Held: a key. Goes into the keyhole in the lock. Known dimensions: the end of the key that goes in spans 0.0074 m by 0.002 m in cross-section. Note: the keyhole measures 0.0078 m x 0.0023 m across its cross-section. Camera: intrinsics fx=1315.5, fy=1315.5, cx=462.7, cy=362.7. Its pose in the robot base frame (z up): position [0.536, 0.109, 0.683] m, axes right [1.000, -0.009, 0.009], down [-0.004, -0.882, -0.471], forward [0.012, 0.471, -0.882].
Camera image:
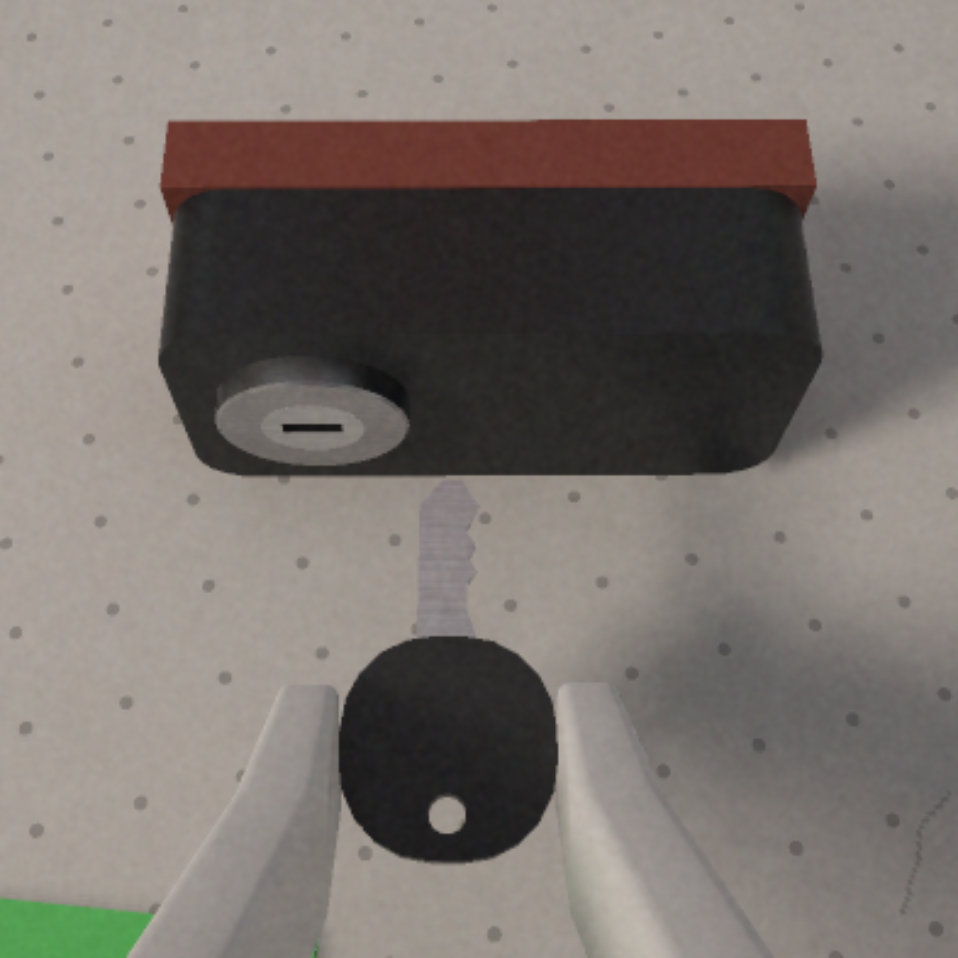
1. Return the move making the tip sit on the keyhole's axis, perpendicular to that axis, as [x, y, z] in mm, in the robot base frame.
[-18.0, 0.0, -11.5]
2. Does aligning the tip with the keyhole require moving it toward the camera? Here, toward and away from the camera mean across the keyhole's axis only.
No
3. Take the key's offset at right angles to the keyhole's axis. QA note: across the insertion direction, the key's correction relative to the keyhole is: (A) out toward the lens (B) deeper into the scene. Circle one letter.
B
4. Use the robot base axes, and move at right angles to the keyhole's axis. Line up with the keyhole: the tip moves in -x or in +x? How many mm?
-x, 18 mm
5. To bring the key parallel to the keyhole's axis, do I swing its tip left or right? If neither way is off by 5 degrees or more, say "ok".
ok
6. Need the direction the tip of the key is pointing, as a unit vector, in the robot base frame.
[0.02, 1.00, 0.04]
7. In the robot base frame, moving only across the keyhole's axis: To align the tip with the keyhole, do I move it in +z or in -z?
-z
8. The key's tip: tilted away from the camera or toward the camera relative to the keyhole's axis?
Toward
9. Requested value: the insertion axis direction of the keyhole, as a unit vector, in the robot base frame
[0.00, 1.00, 0.00]
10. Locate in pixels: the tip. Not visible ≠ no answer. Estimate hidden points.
(452, 483)
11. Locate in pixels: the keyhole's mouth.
(312, 428)
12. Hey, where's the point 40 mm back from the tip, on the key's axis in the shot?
(446, 843)
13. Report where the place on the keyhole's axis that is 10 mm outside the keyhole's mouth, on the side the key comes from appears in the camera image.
(309, 499)
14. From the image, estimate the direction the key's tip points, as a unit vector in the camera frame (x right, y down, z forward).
[0.01, -0.90, 0.43]
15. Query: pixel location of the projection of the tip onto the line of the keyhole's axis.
(308, 519)
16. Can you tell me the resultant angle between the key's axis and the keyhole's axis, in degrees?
3 degrees
